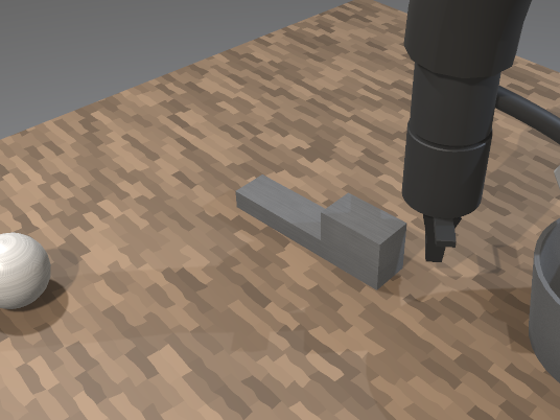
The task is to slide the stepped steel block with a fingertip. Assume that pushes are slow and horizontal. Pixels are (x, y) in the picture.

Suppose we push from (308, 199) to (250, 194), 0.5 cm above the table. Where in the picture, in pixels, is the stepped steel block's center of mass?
(332, 229)

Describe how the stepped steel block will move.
It slides, and turns counterclockwise by about 10° (seen from above).
